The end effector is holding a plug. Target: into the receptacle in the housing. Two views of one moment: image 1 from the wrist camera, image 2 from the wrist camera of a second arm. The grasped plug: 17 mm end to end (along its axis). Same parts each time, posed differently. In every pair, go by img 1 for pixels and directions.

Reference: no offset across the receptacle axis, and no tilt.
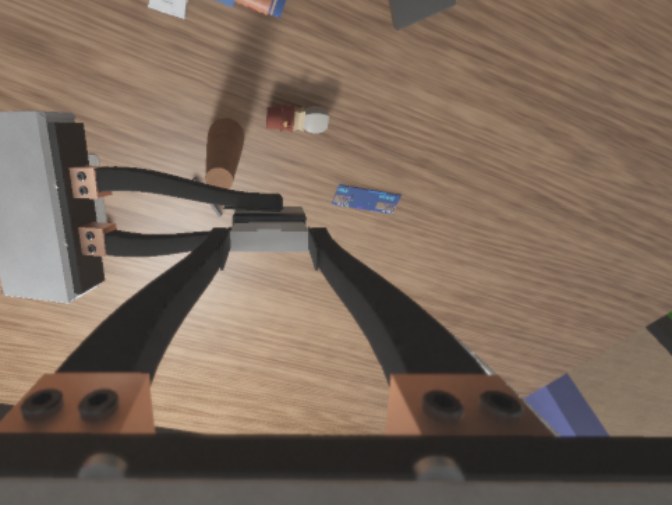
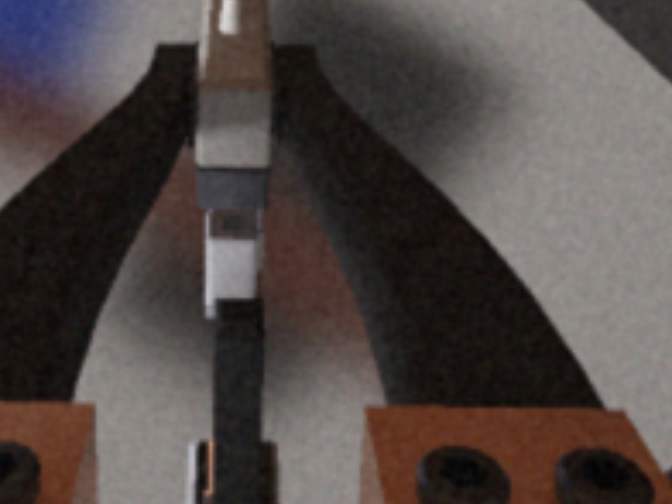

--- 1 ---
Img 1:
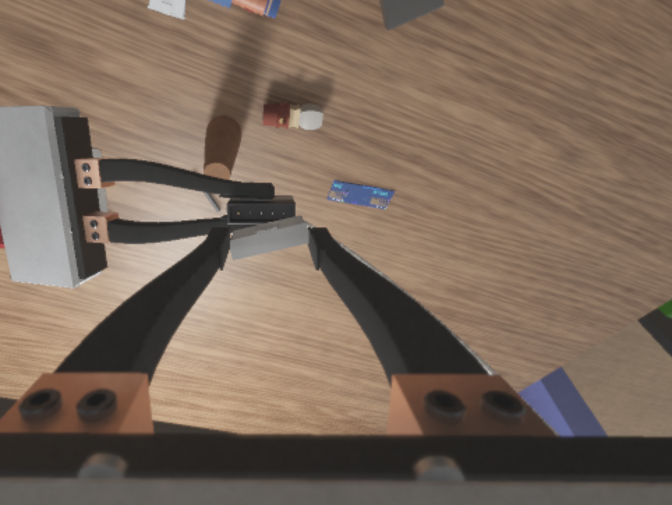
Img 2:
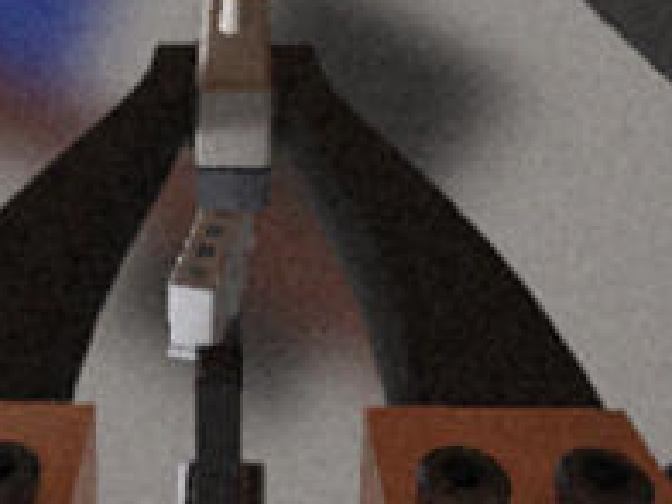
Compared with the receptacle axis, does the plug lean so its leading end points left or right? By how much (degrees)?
0°
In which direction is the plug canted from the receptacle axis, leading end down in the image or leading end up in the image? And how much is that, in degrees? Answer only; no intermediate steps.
0°
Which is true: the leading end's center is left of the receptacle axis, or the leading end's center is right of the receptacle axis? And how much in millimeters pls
right, 4.2 mm
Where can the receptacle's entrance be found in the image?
(261, 213)
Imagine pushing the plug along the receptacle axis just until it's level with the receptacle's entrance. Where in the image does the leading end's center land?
(269, 220)

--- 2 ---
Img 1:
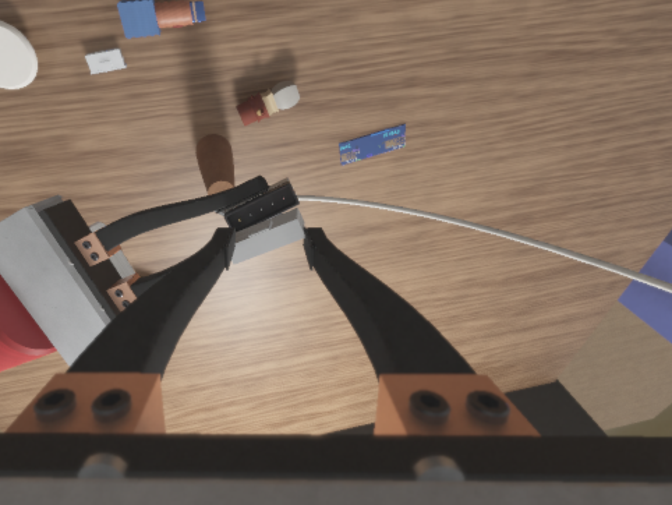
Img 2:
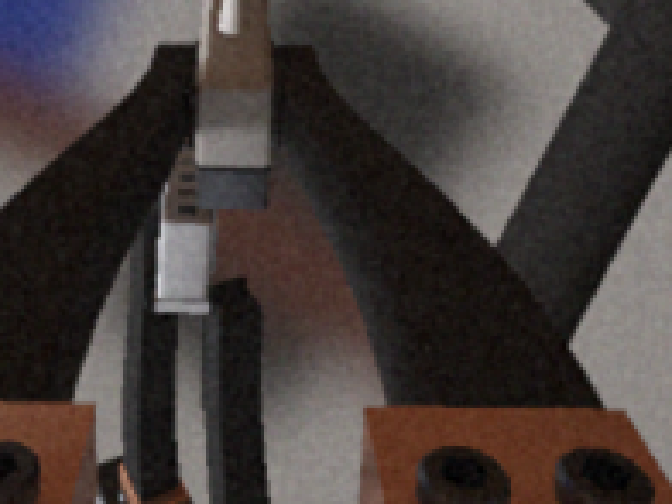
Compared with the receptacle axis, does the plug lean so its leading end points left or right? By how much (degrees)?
right, 7°
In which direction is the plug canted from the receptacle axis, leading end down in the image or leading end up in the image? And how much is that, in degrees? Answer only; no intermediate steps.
up, 7°
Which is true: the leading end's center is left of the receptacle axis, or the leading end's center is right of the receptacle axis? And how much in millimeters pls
right, 3.7 mm
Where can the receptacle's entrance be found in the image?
(261, 210)
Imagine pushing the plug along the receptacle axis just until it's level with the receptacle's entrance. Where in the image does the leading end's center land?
(269, 224)
